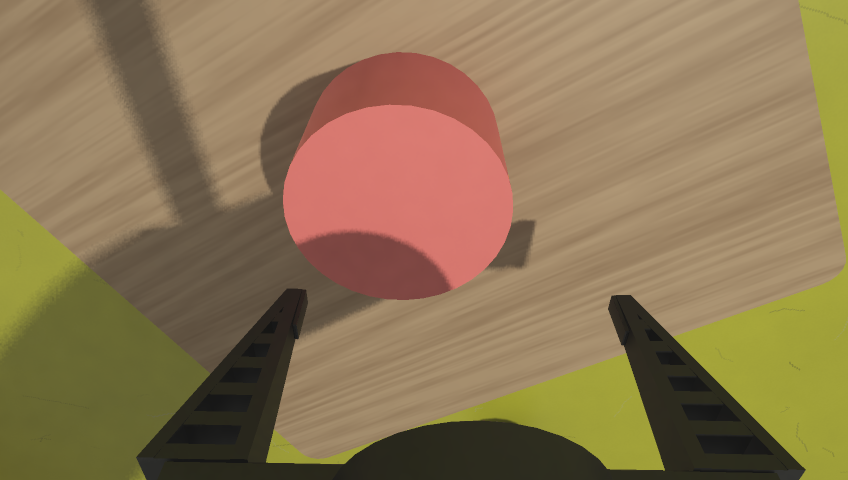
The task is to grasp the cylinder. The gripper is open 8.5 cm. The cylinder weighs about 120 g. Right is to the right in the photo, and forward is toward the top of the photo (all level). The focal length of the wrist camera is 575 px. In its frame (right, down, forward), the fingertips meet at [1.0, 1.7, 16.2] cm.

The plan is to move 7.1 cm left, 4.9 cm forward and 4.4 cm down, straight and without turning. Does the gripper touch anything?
Yes.
